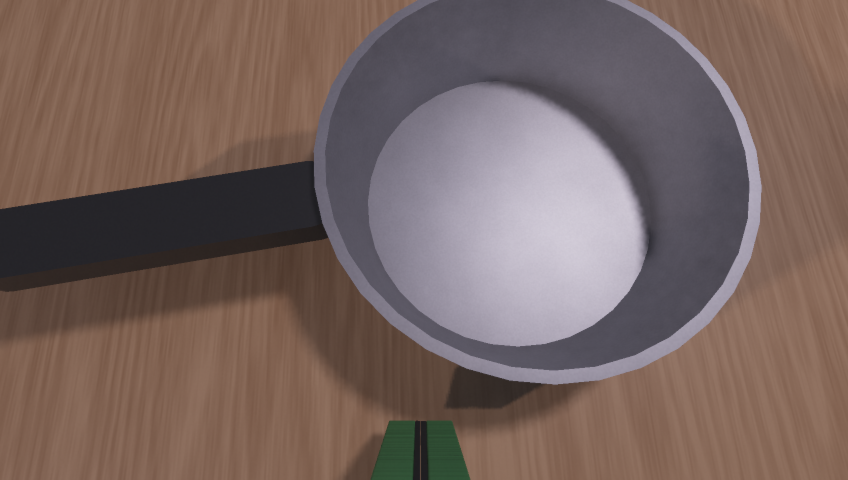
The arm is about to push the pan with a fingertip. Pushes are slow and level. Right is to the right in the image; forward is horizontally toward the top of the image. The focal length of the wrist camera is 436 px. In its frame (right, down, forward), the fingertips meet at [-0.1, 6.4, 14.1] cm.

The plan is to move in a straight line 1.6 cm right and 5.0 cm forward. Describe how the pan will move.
It slides along with almost no turn.

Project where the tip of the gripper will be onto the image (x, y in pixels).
[466, 285]

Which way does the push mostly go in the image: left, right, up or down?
up

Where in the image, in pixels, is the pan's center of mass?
[494, 192]

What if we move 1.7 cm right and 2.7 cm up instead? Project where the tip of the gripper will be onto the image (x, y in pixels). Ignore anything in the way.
[483, 454]
